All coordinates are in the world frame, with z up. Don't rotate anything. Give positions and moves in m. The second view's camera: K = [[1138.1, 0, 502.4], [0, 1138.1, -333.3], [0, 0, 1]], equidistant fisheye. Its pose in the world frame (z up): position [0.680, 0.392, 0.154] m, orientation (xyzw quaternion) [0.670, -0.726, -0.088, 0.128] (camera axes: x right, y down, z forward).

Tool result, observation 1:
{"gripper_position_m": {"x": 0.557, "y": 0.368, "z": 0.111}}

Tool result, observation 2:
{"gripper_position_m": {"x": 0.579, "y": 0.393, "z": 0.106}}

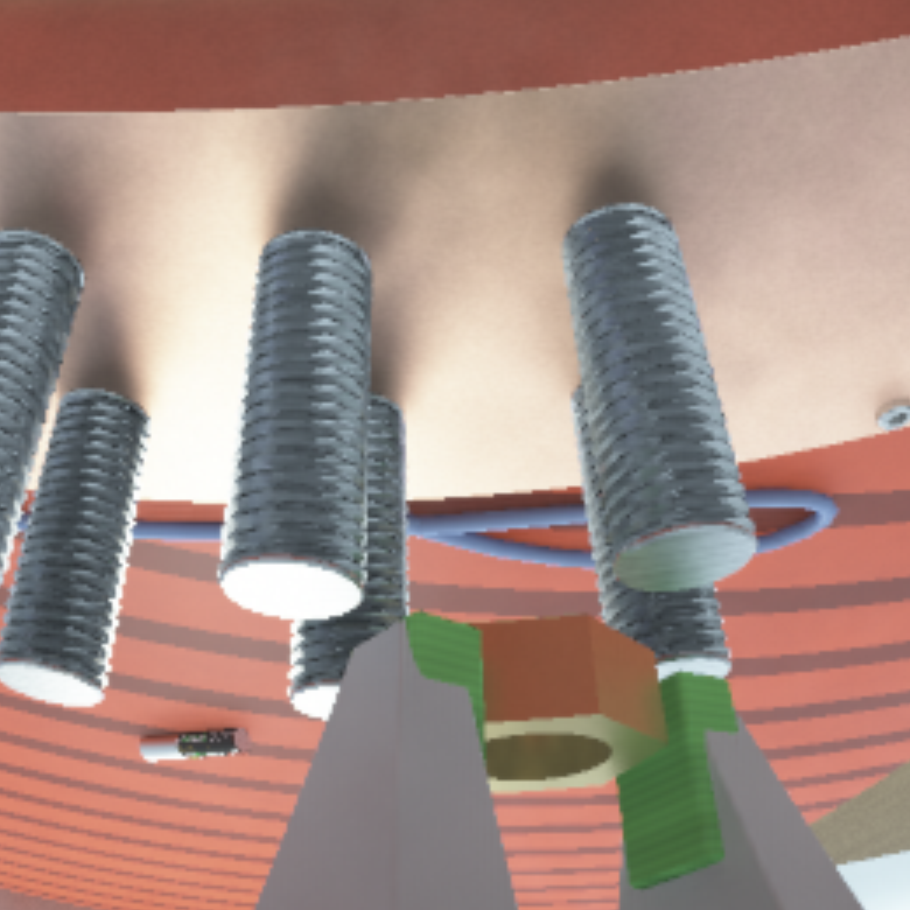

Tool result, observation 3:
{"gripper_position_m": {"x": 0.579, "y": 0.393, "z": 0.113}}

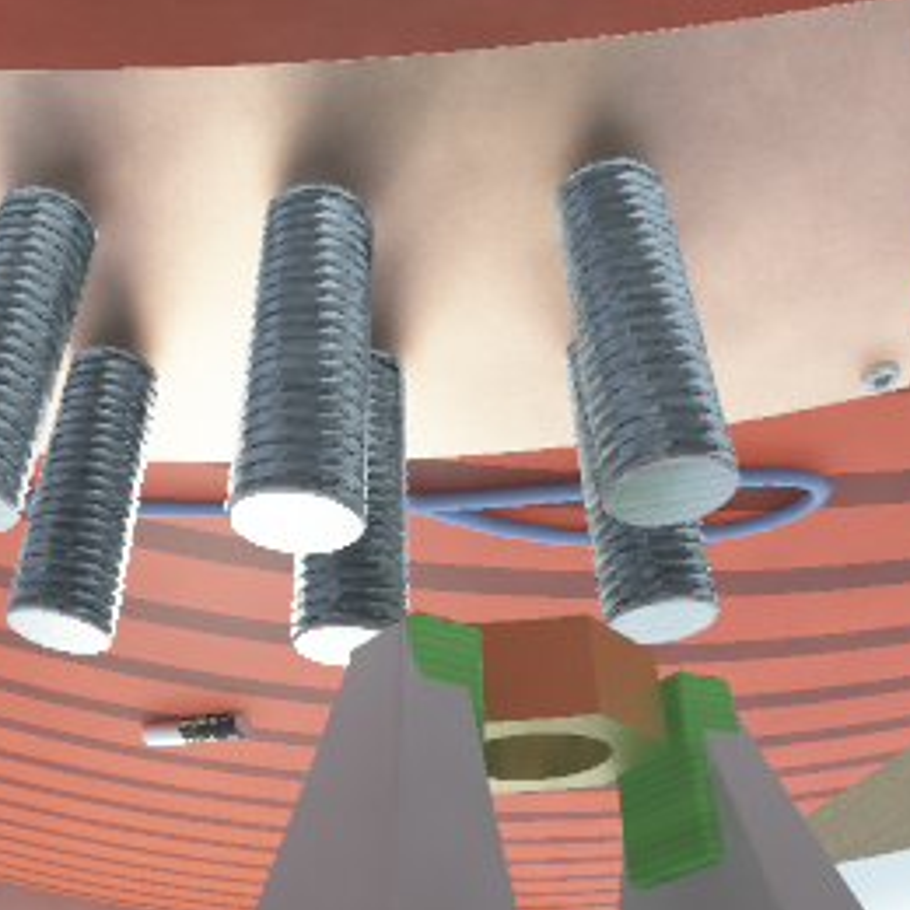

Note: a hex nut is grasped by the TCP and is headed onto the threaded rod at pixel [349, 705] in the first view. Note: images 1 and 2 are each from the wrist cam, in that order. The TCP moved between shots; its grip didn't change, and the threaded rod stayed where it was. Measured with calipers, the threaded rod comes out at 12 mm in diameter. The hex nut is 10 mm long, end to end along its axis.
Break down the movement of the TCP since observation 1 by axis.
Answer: {"x": 0.022, "y": 0.025, "z": 0.002}
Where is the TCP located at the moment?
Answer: {"x": 0.579, "y": 0.393, "z": 0.113}
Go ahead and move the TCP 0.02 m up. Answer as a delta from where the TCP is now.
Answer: {"x": 0.000, "y": 0.000, "z": 0.020}
